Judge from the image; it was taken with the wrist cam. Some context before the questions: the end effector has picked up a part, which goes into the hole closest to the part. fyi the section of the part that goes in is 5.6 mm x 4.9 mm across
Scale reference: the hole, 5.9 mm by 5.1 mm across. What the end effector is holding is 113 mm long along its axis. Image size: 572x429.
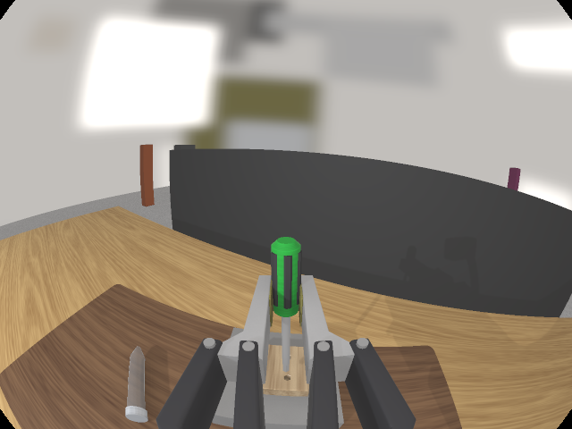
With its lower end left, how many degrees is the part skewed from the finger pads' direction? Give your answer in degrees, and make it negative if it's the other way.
0
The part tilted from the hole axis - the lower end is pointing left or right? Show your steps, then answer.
Lower end at (286, 369)
50 mm back along its center line: (286, 328)
If it were straight, that would be at (291, 329)
The difference has a component of 5.3 px left
At about 1.56 px/mm, that's 5.3 / 1.56 = 3.4 mm
Its rear end leans asin(3.4 / 50) = 4° that way, so its lower end points right
So: Right
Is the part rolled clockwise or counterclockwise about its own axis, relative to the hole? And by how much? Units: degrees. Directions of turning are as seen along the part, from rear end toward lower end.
Can't tell exactly from this view: somewhere between 31° clockwise and 12° counterclockwise. A closer look or another angle would help.
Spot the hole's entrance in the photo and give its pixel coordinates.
(287, 377)
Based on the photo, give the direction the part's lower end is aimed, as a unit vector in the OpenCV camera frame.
[0.00, 0.96, 0.27]
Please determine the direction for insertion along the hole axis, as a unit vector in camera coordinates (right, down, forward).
[-0.07, 0.96, 0.27]
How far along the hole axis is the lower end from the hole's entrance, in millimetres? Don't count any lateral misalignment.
9.0 mm
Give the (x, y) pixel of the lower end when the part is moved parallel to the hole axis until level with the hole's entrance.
(285, 375)
